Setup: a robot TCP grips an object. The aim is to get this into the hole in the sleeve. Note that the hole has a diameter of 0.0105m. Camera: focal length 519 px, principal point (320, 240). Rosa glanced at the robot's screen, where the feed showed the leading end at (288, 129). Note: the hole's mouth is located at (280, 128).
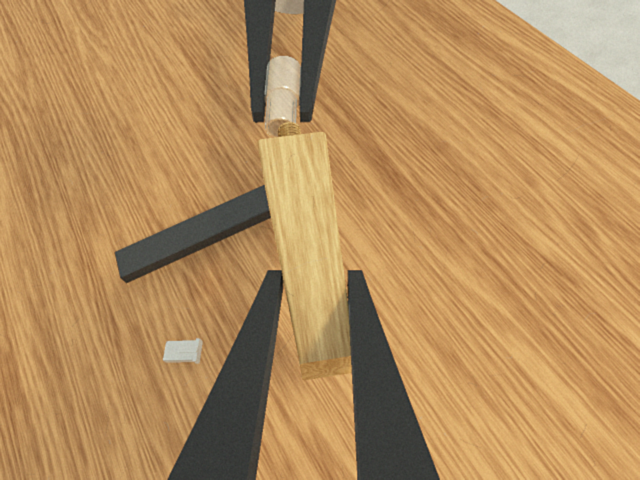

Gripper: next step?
Tilt the object's back end 9.1° left, pivoting on its leading end. Shift the object 3.7 mm left and 2.0 mm away from the camera. Then guide it straight in.
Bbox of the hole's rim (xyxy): [268, 120, 292, 137]
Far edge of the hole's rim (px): (279, 137)
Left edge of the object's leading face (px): (277, 130)
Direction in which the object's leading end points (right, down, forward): [-0.15, -0.84, 0.53]
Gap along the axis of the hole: 2.1 mm
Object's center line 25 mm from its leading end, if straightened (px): (286, 175)
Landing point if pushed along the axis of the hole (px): (289, 126)
